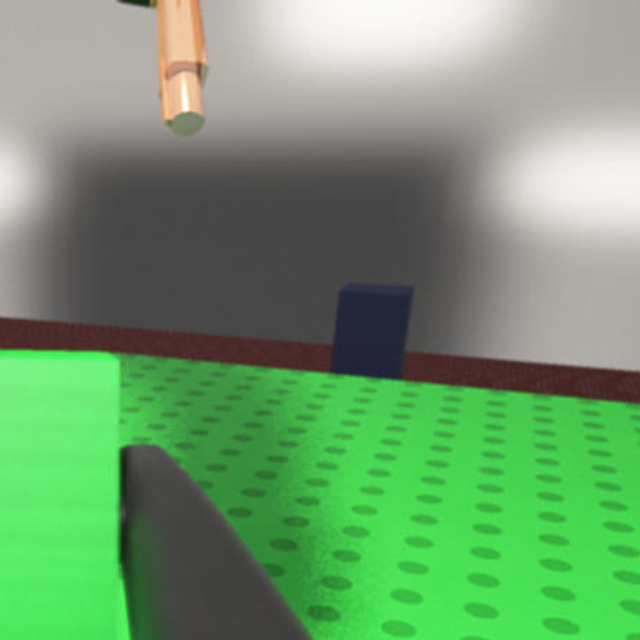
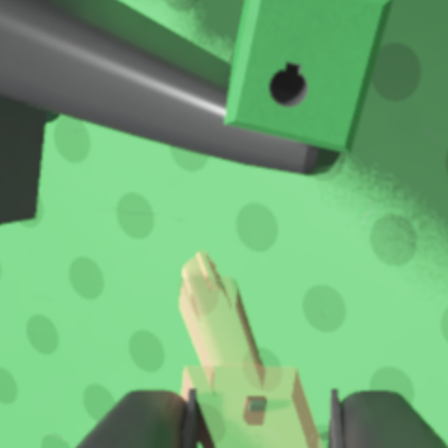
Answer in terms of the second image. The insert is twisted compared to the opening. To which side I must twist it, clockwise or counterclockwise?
Clockwise
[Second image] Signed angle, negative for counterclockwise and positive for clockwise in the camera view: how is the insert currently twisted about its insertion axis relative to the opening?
-5°
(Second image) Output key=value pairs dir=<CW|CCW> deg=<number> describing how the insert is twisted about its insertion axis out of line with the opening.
dir=CCW deg=5
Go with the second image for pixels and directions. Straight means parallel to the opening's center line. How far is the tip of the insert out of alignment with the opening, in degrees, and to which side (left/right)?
13 degrees, left
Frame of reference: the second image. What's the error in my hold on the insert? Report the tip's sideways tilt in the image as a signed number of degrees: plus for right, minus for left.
-13°
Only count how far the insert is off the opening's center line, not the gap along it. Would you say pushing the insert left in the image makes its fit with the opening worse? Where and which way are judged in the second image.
Yes
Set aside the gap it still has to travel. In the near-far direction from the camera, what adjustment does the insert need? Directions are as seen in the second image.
Move it nearer the camera.
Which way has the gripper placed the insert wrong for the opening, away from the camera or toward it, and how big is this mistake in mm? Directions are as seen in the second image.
Away from the camera, 13.8 mm.
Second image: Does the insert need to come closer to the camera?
Yes.
